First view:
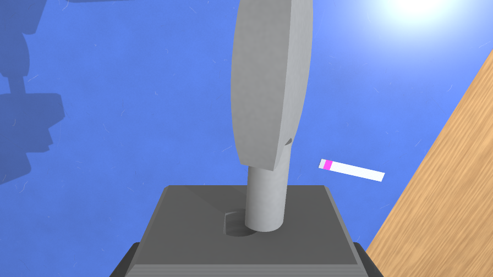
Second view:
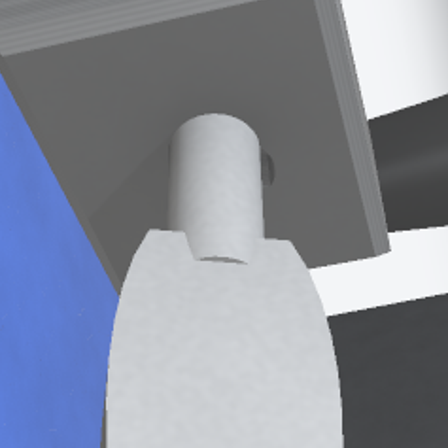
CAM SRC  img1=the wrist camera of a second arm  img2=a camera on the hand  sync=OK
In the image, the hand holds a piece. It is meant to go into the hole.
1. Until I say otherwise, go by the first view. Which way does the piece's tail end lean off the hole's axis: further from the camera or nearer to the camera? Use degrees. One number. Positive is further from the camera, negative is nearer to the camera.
+1
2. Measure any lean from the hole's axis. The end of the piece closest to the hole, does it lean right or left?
It leans left.
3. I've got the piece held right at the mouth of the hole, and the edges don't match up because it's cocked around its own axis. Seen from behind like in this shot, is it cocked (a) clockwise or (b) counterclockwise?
a
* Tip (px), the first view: [262, 219]
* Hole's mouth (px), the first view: [239, 221]
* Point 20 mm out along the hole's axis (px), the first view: [238, 109]
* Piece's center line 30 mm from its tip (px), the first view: [277, 38]
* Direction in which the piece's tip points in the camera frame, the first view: [-0.06, 0.94, 0.34]
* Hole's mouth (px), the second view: [226, 173]
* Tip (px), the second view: [214, 145]
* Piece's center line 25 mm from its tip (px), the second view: [217, 408]
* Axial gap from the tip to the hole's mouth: 0 mm
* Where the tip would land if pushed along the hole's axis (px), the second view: [214, 142]
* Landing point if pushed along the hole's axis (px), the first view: [262, 221]
